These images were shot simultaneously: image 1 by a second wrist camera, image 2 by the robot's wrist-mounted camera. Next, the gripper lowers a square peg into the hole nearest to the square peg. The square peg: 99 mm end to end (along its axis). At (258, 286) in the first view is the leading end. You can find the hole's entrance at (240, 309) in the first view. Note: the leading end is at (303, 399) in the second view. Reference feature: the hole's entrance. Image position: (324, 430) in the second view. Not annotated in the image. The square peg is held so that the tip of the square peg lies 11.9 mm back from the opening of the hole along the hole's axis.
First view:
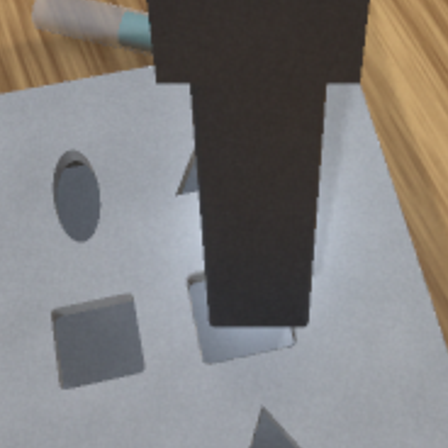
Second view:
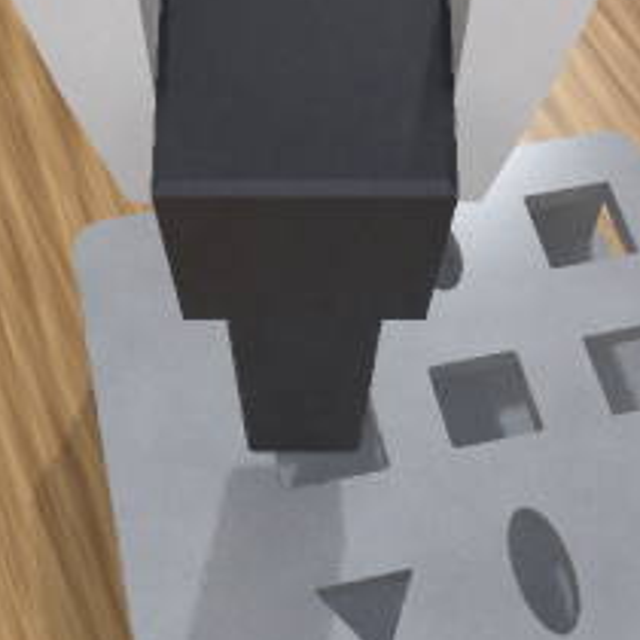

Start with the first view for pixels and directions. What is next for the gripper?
Swing the square peg's tail end 11 degrees towards the camera, pivoting on its leading end. Twist it 13 degrees counterclockwise, as seen from its tail end. Shift the square peg 3.6 mm left. Then slide it straight in.
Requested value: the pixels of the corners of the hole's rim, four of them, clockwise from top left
(186, 275), (275, 256), (297, 343), (204, 364)
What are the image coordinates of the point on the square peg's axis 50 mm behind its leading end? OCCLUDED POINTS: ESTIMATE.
(258, 112)
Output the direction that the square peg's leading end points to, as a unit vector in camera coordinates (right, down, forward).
[0.00, 0.66, 0.75]
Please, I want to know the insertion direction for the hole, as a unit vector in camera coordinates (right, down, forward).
[0.00, 0.50, 0.87]
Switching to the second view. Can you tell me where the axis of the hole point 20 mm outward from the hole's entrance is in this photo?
(326, 373)
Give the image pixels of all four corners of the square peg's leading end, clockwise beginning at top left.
(255, 352), (352, 352), (354, 447), (253, 447)
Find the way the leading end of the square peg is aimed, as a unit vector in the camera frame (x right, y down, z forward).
[0.00, 0.32, 0.95]
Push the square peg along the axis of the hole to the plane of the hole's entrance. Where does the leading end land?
(303, 432)
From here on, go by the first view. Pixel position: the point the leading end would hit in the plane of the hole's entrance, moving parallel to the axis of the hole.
(258, 307)
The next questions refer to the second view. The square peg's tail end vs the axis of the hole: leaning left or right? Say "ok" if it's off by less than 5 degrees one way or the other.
ok
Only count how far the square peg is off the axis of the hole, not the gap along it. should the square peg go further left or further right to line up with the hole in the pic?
further right
